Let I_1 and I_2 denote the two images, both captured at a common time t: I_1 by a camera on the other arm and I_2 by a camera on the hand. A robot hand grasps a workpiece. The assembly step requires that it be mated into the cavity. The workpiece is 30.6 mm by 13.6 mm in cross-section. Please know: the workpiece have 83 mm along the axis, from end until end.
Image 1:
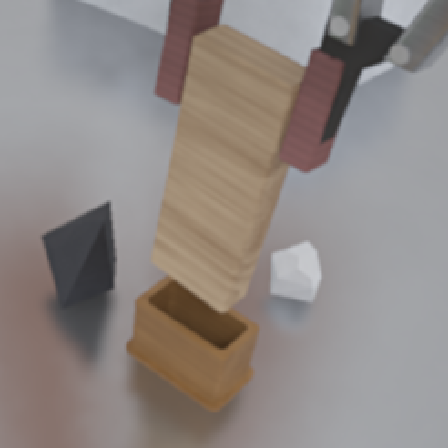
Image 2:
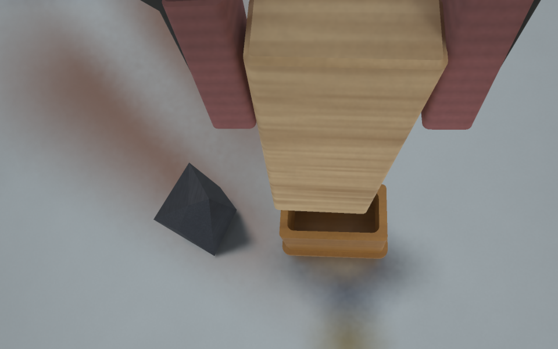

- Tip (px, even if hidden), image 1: (197, 278)
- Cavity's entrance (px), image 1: (197, 313)
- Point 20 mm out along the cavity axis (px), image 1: (204, 268)
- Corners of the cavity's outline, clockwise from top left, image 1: (144, 300), (174, 278), (250, 327), (222, 352)
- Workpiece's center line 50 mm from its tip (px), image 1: (230, 155)
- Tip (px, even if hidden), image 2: (320, 193)
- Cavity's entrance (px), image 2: (332, 210)
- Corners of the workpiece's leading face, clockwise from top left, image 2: (279, 175), (363, 178), (363, 211), (277, 207)
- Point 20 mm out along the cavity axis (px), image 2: (330, 193)
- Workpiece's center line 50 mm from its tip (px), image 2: (330, 125)
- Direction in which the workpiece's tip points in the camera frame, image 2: [0.05, 0.34, 0.94]
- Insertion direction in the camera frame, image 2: [0.15, 0.35, 0.93]
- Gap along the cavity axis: 11.5 mm
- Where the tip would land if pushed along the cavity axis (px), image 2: (322, 203)
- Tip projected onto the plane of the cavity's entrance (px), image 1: (193, 303)
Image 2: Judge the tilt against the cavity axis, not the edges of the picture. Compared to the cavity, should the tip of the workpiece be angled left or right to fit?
Right.
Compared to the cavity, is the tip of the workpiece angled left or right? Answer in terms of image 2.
Left.
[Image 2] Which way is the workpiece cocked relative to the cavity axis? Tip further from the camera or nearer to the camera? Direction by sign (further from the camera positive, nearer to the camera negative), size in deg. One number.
1
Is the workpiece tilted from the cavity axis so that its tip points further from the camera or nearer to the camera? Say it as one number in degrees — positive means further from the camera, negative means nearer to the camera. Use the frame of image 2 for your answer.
1
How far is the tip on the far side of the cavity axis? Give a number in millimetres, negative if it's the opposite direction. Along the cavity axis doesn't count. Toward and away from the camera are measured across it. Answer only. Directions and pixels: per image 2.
3.3
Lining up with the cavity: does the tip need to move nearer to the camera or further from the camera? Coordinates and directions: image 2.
Nearer
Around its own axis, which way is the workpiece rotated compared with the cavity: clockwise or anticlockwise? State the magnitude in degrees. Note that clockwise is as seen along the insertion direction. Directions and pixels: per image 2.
0°
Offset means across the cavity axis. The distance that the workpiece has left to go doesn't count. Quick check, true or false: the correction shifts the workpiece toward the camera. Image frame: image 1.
True
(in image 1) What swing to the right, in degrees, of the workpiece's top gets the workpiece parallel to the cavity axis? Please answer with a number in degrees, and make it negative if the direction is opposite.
-5
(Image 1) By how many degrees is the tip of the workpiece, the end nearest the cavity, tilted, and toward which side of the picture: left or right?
5° to the left
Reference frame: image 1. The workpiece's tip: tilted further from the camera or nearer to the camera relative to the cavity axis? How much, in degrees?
Further, 3°
